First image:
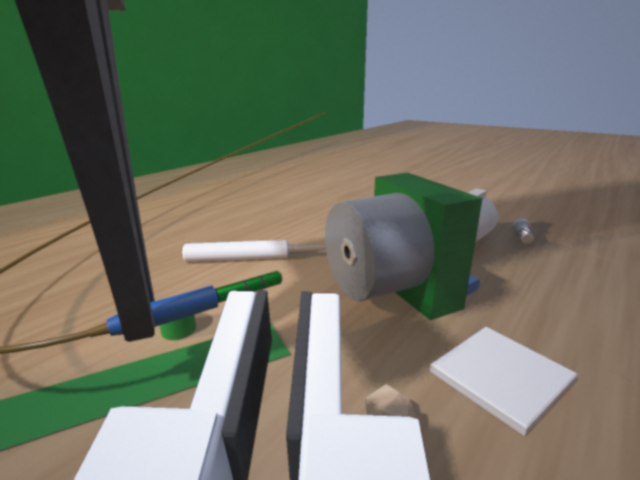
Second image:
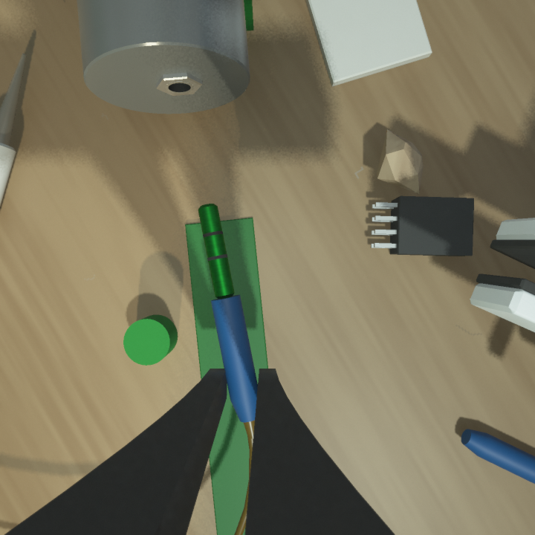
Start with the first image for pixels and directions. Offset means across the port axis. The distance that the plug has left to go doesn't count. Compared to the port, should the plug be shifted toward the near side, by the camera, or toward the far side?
Toward the far side, 4 mm.
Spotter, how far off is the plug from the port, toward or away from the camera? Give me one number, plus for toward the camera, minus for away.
+4 mm
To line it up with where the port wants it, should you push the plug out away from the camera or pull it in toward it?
Push out
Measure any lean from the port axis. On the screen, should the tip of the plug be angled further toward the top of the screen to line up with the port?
No
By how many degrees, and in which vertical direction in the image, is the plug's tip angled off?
3° up
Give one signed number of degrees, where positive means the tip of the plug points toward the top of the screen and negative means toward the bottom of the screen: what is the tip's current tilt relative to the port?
3
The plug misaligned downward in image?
Yes
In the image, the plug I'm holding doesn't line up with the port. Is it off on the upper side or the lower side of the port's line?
lower
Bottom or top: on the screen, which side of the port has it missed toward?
bottom
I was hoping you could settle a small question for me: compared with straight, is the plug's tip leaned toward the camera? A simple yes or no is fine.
No
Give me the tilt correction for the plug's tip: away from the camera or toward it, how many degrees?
Toward the camera, 5°
